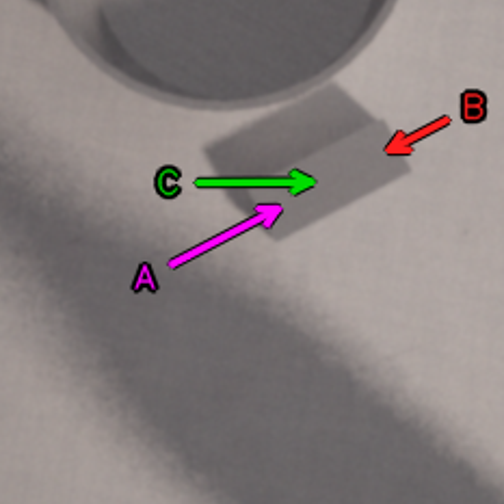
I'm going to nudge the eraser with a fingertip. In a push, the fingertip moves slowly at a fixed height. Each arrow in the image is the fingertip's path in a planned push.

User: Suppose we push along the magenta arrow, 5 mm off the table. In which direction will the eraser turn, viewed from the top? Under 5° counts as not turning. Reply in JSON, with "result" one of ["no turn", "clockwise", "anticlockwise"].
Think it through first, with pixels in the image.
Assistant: The push goes from (172, 264) to (277, 208).
In the image, it goes mostly right.
The center of mass is at (330, 181).
The push's line passes through the center of mass.
Pushing right, through the center of mass, slides it with almost no turn.
Answer: {"result": "no turn"}
